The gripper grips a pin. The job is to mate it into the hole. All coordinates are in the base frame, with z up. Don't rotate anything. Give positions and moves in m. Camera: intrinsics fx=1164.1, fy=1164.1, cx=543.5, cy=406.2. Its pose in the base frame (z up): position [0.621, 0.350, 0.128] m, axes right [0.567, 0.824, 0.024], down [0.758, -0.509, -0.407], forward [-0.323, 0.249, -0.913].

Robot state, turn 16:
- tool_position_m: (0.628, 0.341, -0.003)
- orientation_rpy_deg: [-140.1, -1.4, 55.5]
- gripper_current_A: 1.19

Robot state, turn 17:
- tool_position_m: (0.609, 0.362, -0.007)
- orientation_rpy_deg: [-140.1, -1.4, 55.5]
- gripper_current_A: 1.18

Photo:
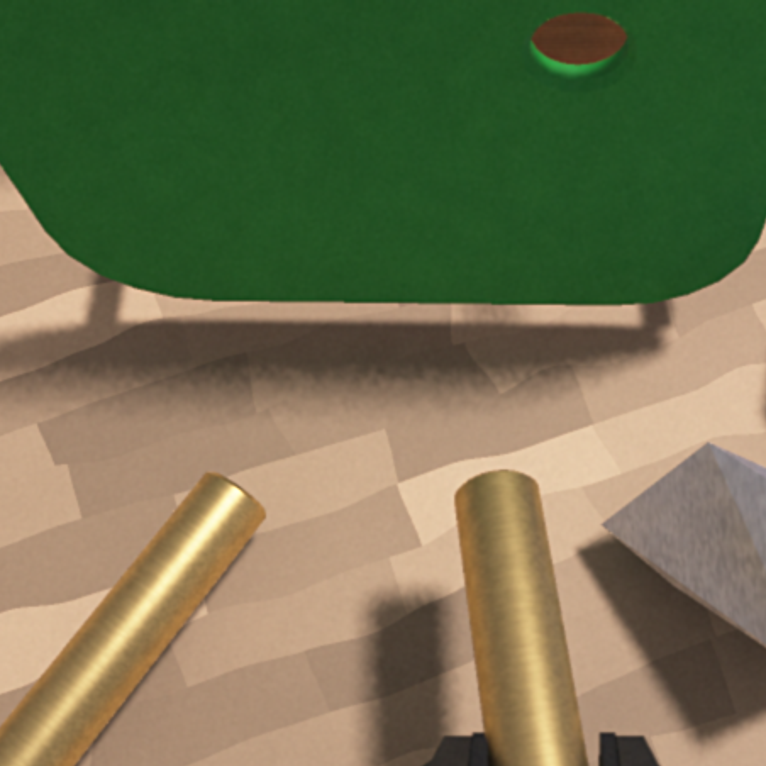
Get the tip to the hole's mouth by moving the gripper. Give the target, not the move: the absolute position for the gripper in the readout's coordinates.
(0.582, 0.392, 0.029)
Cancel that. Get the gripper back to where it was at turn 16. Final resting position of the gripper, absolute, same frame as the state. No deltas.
(0.628, 0.341, -0.003)
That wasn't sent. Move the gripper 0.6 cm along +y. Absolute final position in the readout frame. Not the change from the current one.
(0.609, 0.368, -0.007)
